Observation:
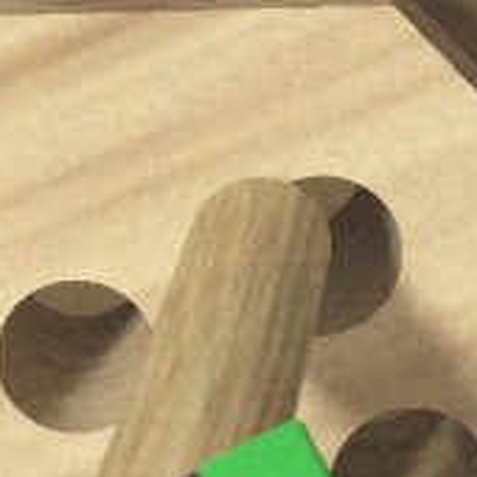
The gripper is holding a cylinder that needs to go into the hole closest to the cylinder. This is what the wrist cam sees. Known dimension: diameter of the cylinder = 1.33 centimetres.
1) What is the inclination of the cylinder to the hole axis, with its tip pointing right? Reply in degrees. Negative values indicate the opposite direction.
10
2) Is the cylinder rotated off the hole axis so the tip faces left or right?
right
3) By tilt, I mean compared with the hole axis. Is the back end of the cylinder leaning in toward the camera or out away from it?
away
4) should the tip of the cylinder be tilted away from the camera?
yes
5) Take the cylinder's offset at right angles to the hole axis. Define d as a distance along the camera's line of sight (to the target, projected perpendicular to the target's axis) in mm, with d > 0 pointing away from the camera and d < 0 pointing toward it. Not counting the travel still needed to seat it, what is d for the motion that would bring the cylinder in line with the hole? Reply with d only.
3.3
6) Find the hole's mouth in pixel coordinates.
[318, 257]
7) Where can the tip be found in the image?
[260, 241]
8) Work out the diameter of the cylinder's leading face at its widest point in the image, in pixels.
124
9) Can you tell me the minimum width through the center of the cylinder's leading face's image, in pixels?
116
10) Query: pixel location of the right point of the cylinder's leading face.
[321, 230]
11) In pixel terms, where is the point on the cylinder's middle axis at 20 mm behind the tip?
[234, 329]
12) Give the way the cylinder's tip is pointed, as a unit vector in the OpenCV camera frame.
[0.20, -0.52, 0.83]
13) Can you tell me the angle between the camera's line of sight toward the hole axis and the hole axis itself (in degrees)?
18
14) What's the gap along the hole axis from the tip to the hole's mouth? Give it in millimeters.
1.2 mm
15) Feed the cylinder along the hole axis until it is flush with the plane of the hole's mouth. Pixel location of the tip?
[259, 238]
